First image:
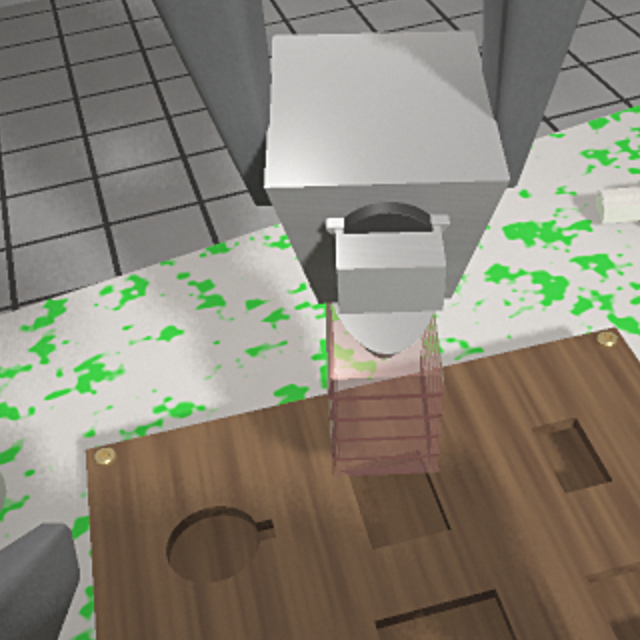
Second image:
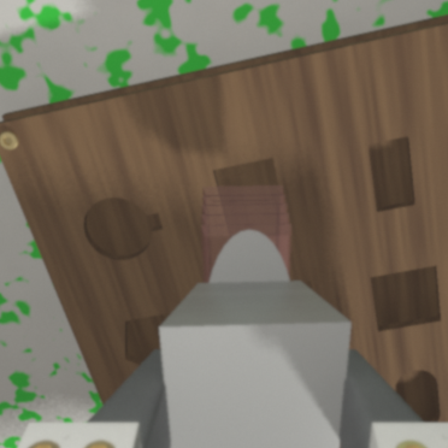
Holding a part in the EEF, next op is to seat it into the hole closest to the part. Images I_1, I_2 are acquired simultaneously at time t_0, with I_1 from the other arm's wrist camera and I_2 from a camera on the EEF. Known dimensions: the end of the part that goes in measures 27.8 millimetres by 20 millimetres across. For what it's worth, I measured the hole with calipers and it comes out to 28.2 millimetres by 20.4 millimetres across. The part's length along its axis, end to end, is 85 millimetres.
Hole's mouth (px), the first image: (396, 497)
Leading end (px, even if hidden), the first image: (381, 439)
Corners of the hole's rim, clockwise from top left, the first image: (345, 467), (419, 449), (451, 529), (372, 549)
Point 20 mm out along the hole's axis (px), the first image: (392, 445)
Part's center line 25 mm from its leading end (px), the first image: (381, 364)
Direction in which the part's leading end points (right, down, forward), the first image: [0.00, 0.62, 0.79]
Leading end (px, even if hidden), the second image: (242, 232)
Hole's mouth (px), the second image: (251, 203)
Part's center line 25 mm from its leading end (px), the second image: (245, 272)
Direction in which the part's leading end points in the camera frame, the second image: [-0.05, -0.54, 0.84]
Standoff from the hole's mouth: 23 mm
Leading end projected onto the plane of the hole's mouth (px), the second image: (244, 205)
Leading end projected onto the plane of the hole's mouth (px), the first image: (387, 500)
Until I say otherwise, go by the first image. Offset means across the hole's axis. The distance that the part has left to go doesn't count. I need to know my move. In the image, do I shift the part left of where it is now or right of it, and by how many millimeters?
Right of it, 3 mm
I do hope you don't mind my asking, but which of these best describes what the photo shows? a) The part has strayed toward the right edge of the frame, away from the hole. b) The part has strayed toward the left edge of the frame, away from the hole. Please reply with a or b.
b
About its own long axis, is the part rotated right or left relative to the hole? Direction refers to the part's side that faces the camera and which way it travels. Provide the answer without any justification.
Left
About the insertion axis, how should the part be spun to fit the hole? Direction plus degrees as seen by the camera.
CCW 12°
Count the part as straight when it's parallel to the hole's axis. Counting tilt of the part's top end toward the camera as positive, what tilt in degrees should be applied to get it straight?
-3°
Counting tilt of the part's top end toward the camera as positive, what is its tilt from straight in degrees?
3°
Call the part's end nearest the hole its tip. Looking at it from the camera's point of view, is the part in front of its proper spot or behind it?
front
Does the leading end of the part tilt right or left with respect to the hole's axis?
Left
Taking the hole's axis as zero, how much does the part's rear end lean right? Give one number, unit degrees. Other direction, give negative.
3
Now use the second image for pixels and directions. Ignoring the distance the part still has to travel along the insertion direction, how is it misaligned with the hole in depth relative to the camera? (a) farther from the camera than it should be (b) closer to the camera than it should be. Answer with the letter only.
a
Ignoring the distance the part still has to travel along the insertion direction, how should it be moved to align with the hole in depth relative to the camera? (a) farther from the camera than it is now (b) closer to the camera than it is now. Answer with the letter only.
b
